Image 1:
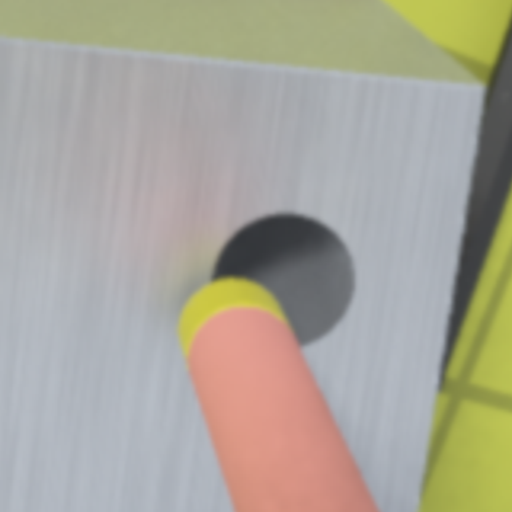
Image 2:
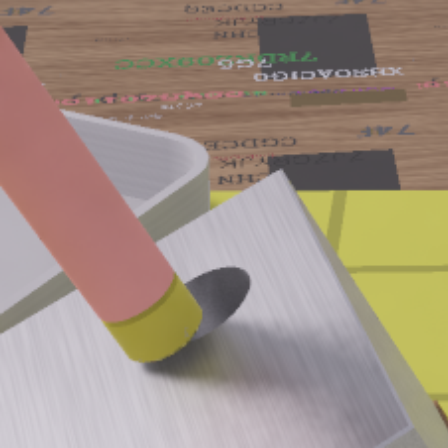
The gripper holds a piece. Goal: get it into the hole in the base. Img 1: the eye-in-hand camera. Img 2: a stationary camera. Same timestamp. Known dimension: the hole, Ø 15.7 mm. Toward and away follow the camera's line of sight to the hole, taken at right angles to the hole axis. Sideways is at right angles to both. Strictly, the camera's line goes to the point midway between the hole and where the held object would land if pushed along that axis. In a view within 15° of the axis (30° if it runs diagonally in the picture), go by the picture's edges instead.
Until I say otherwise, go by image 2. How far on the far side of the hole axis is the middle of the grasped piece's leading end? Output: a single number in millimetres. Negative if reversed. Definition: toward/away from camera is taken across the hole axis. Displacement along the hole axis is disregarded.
-4.5
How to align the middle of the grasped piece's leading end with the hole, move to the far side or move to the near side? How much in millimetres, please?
4.5 mm to the far side
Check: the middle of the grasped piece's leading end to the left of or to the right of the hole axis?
left
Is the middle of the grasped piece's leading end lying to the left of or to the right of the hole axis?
left
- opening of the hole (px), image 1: (283,281)
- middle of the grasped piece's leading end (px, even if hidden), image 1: (230,326)
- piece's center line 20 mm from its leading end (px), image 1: (261,402)
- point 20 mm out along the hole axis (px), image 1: (320,352)
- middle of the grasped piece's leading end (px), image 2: (168,336)
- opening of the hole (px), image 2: (200,305)
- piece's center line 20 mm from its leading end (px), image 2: (94,235)
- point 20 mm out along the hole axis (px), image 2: (129,204)
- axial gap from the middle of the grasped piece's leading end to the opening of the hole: 1.4 mm
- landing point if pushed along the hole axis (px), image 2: (172,343)
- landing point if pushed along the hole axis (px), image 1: (228,321)
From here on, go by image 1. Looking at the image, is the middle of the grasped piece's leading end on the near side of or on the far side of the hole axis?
far side
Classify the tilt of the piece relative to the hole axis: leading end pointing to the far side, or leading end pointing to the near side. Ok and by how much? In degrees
0°
